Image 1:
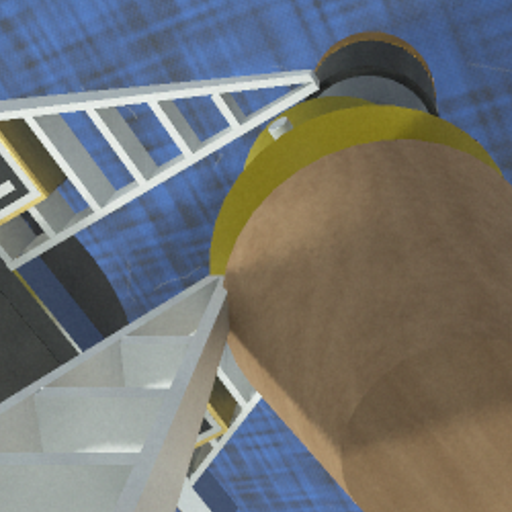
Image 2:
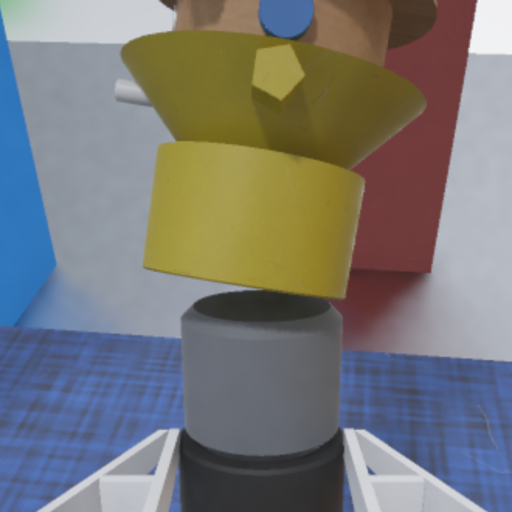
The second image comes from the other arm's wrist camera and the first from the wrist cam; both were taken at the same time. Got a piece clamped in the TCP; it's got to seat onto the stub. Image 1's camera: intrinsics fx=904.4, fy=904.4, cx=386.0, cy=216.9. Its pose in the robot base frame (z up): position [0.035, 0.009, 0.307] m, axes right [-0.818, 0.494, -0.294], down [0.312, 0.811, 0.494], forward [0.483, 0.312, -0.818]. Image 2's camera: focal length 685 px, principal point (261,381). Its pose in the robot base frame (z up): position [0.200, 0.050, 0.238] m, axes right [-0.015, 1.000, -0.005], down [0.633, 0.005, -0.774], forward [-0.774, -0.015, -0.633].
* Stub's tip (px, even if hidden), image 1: (365,175)
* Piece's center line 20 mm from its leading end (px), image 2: (265,144)
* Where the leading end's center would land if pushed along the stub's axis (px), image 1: (335,175)
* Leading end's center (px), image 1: (333,183)

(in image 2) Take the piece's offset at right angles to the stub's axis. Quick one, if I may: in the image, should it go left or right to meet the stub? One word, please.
right

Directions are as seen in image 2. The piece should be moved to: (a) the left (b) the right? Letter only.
b

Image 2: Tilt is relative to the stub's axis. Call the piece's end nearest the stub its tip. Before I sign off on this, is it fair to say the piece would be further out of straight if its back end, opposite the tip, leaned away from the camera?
Yes

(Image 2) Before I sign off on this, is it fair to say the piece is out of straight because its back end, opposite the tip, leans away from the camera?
Yes
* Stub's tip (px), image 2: (261,304)
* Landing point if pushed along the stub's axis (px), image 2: (244,311)
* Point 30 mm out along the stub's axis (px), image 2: (261,97)

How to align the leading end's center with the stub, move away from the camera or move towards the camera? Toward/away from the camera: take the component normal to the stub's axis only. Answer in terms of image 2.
Away

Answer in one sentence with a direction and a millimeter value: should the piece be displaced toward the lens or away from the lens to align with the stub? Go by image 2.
It should be displaced 4.4 mm away from the lens.
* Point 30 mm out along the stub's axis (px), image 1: (359,245)
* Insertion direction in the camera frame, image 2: [0.00, 0.94, 0.34]
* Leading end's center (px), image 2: (244,283)

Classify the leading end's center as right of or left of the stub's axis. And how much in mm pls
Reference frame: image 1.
5.1 mm left
